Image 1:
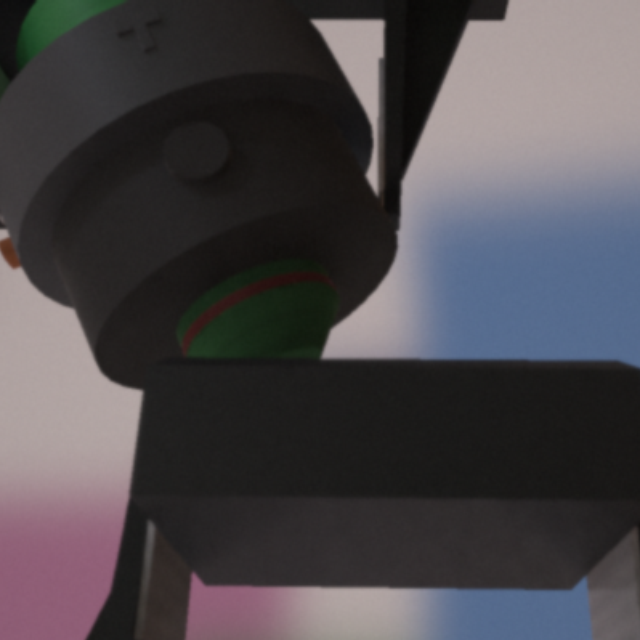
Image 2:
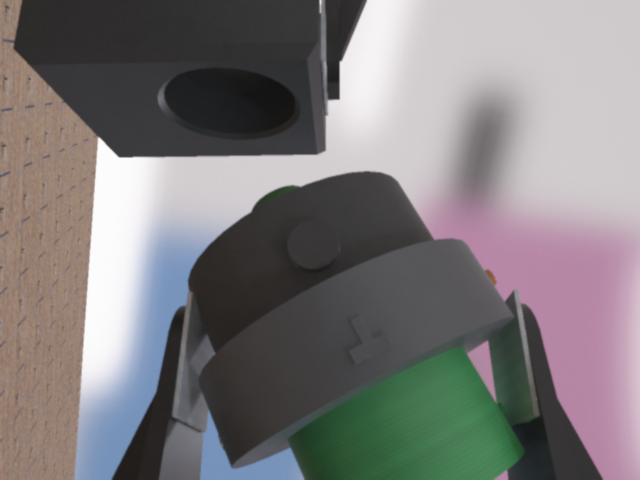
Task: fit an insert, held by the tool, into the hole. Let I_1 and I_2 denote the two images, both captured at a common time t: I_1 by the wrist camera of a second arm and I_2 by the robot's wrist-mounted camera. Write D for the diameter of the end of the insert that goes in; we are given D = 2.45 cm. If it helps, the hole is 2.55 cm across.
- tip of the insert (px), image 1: (283, 370)
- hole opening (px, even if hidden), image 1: (328, 415)
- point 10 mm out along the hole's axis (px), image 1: (330, 343)
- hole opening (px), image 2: (230, 108)
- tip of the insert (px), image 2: (277, 202)
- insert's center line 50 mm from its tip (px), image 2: (389, 419)
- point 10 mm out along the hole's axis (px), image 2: (228, 155)
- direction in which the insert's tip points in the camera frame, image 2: [-0.44, -0.82, 0.36]
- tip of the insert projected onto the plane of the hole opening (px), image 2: (279, 144)
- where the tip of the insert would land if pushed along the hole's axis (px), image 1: (278, 460)
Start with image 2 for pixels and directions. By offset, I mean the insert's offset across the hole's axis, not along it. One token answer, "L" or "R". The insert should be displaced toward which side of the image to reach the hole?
L
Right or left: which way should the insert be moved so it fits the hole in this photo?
left
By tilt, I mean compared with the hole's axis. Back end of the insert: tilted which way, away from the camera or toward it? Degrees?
Toward the camera, 11.3°
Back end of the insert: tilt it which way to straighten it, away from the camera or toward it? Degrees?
Away from the camera, 11.3°
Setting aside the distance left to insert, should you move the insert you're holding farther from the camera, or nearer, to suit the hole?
Nearer
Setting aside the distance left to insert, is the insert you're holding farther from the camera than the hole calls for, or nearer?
Farther
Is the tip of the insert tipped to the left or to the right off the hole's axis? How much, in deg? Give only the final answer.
left, 24.8°
